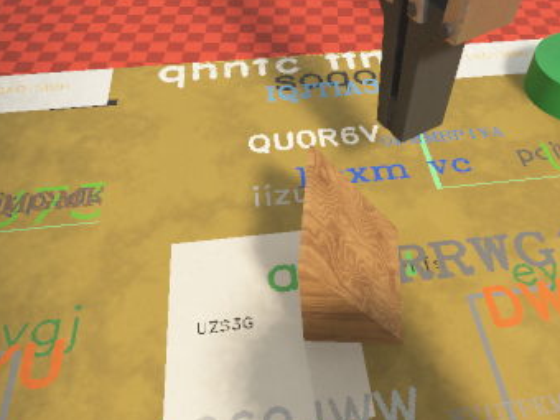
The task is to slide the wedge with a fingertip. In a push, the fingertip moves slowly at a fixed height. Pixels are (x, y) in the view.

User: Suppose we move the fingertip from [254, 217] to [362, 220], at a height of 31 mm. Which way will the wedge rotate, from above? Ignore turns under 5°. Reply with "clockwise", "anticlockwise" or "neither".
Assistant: clockwise
